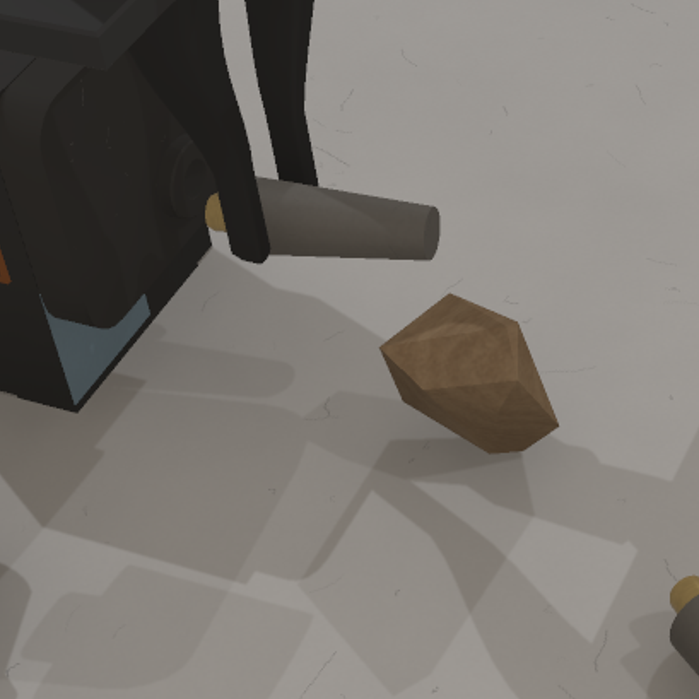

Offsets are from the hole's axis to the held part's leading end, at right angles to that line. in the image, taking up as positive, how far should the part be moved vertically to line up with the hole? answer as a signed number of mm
+4.8 mm

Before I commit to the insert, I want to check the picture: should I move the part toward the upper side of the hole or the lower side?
Move it toward the upper side in the picture.

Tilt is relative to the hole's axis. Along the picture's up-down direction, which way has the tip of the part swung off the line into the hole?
Downward

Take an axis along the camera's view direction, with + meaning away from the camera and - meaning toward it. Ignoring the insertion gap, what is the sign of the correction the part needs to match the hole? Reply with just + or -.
+

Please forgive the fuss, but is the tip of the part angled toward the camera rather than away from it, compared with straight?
Yes

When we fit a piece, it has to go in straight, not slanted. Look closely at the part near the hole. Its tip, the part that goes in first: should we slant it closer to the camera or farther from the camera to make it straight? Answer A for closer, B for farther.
B

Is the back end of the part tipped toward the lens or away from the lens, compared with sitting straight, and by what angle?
Away from the lens, 6°
